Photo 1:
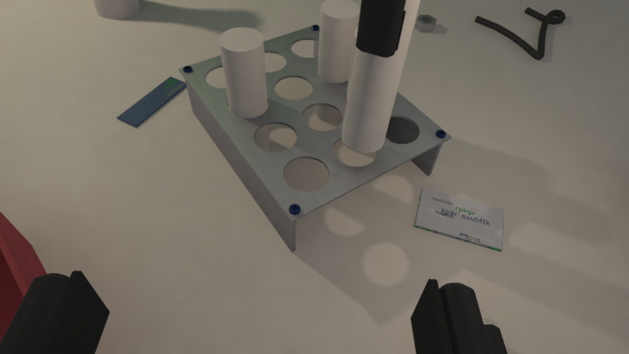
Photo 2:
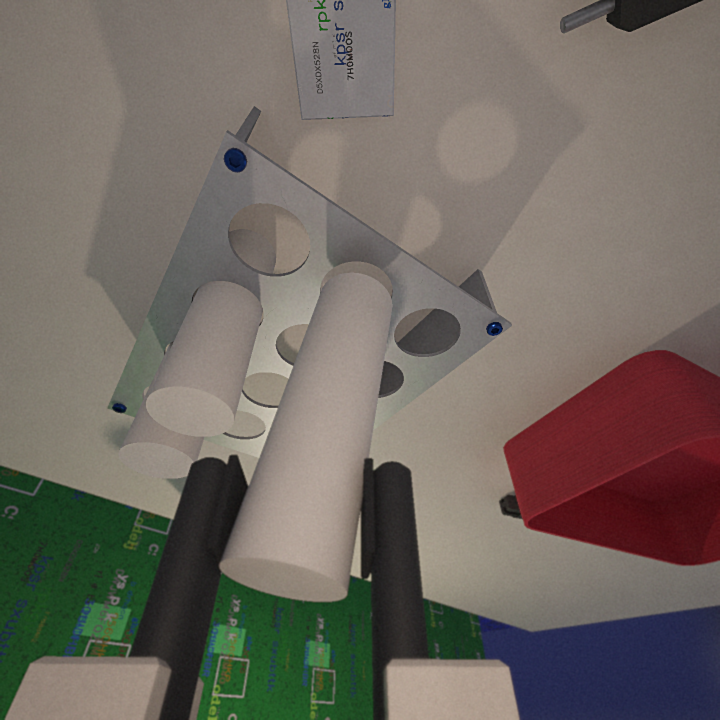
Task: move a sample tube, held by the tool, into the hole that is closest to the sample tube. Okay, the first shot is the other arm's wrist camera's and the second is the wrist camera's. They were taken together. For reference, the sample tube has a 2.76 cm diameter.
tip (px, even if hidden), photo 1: (362, 140)
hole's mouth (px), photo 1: (354, 150)
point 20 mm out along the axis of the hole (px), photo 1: (358, 128)
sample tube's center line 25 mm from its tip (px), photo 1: (369, 107)
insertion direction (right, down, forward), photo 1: [-0.04, 0.64, 0.76]
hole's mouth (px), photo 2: (356, 293)
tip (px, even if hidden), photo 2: (356, 302)
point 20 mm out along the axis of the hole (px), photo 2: (355, 326)
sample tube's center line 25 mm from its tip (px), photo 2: (344, 348)
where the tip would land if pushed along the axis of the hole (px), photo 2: (356, 285)
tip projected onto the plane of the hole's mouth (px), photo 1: (360, 151)
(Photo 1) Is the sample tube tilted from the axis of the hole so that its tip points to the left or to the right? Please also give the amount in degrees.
2 degrees left
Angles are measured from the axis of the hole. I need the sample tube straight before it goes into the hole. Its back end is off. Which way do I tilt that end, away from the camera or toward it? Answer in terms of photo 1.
Toward the camera.
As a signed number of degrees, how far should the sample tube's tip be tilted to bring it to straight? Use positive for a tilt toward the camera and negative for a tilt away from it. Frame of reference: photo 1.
-9°
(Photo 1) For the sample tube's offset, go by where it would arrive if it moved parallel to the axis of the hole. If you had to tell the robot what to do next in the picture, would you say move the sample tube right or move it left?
I'd say move it left.
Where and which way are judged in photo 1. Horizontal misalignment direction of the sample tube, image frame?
right
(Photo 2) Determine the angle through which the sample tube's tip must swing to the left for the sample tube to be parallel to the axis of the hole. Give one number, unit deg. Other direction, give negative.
9
